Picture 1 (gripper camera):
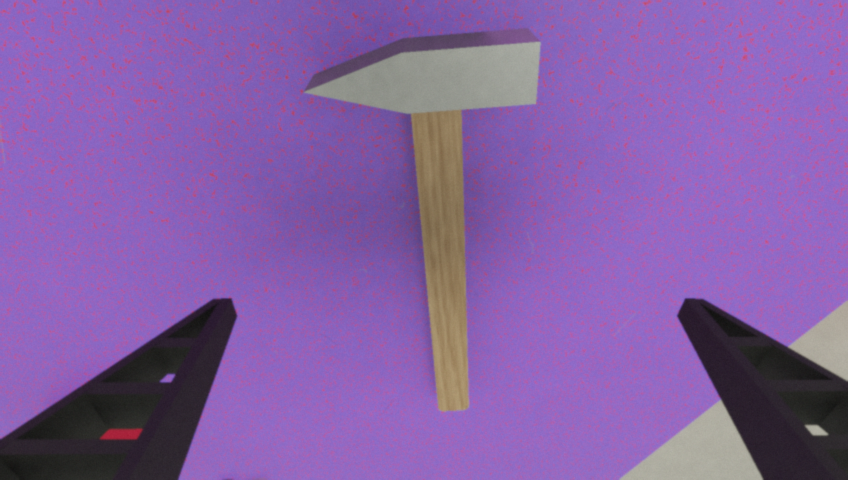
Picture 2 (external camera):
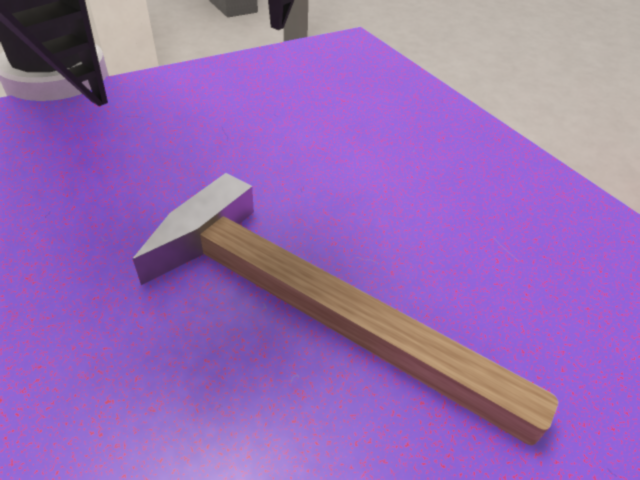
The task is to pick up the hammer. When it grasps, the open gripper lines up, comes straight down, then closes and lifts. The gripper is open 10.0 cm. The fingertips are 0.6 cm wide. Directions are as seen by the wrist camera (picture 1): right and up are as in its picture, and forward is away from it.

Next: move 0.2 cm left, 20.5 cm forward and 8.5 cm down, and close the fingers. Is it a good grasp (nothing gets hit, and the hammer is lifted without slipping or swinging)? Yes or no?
No

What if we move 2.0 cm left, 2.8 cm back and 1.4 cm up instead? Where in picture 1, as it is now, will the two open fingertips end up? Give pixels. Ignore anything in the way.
(38, 244) and (651, 246)

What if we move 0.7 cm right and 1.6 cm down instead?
(267, 380) and (713, 378)

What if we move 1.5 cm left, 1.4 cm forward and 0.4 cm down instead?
(196, 314) and (591, 314)
